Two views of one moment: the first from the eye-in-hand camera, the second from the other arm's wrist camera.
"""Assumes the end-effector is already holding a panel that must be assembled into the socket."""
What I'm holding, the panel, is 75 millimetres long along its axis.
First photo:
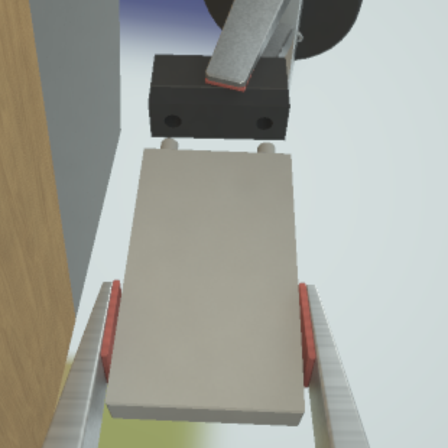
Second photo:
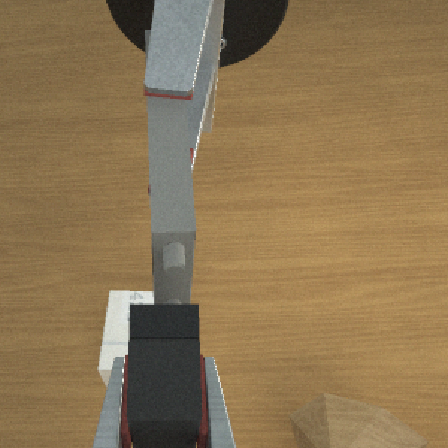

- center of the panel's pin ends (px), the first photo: [218, 144]
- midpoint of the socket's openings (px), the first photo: [218, 122]
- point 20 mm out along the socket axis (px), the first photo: [217, 172]
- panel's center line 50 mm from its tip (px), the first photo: [210, 303]
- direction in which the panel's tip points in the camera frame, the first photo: [0.04, -0.79, 0.61]
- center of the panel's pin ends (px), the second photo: [173, 299]
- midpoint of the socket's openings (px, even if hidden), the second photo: [164, 342]
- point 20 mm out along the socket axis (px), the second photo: [164, 268]
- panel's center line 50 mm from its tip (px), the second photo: [166, 145]
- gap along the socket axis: 12 mm
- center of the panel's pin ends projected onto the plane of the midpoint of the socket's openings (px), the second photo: [174, 342]
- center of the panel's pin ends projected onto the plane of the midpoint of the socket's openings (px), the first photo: [218, 116]
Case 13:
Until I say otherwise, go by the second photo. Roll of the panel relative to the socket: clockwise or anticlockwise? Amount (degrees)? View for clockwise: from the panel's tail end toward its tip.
0 deg
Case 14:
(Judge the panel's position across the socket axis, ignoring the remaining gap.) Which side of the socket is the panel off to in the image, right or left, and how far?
Right, 2 mm
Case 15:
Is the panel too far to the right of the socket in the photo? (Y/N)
Y
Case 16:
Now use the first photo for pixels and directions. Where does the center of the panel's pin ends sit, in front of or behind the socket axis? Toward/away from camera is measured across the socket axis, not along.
in front
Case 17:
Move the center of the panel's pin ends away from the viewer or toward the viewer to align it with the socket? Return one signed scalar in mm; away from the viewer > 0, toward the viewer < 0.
+2
